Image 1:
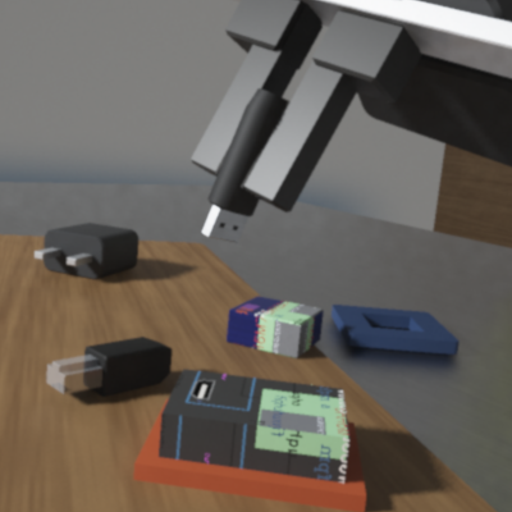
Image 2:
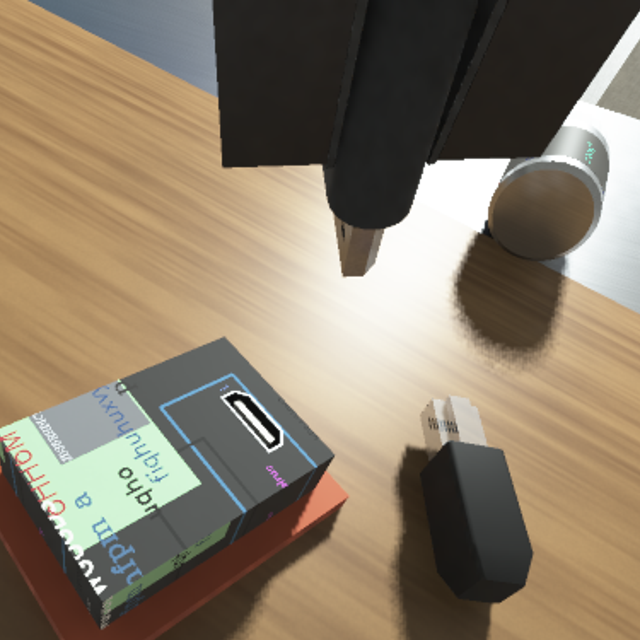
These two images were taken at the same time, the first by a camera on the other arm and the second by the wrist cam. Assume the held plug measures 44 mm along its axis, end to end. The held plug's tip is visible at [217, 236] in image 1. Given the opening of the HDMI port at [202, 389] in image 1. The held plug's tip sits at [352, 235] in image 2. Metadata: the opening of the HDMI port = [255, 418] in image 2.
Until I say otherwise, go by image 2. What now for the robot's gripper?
Tilt the held plug's rear end 8 degrees right and 16 degrees away from the camera, pivoting on its tip. Turn it 35 degrees counterclockwise, as seen from its rear end. Move the held plug 3.5 mm left and 2.5 mm away from the camera. Then push it straight in.
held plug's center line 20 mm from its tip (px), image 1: [244, 173]
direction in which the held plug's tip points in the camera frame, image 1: [-0.38, 0.91, 0.18]
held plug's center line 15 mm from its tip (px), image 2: [374, 137]
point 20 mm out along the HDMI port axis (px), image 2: [282, 347]
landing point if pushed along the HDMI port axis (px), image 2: [268, 434]
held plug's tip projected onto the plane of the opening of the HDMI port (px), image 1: [205, 384]
